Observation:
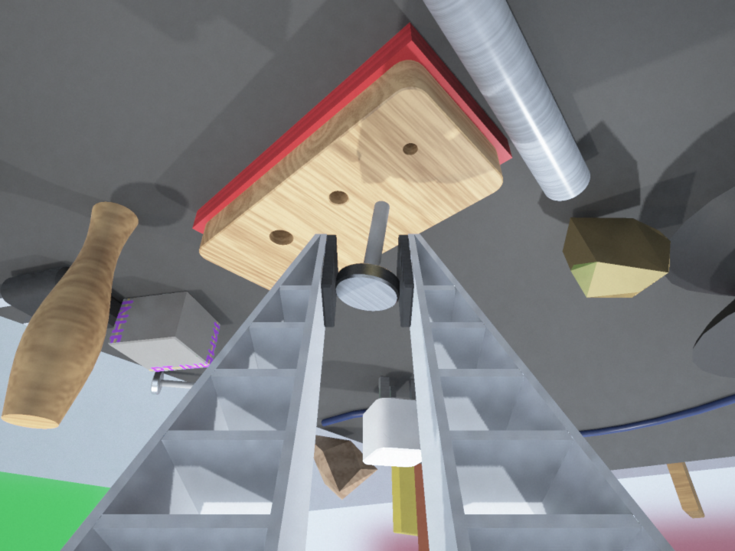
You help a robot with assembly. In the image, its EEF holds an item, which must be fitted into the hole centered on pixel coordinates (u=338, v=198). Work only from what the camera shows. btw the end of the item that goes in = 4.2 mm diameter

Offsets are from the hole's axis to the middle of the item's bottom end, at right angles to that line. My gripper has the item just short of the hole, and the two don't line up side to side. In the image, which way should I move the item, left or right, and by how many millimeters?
Left, 12.5 mm
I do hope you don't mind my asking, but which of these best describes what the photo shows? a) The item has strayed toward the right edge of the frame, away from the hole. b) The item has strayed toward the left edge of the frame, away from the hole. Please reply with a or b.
a
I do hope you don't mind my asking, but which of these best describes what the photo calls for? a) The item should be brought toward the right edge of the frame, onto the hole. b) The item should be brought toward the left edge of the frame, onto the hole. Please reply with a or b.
b
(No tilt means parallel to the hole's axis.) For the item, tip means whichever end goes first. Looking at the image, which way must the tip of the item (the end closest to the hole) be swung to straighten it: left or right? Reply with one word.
left
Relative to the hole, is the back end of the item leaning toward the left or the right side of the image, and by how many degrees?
Toward the left side, 9 degrees
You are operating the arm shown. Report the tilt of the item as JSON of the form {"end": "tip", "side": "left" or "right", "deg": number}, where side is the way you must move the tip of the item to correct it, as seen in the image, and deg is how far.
{"end": "tip", "side": "left", "deg": 9}
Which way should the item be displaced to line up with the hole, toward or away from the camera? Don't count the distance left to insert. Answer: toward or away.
away
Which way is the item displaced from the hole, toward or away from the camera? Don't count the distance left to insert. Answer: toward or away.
toward
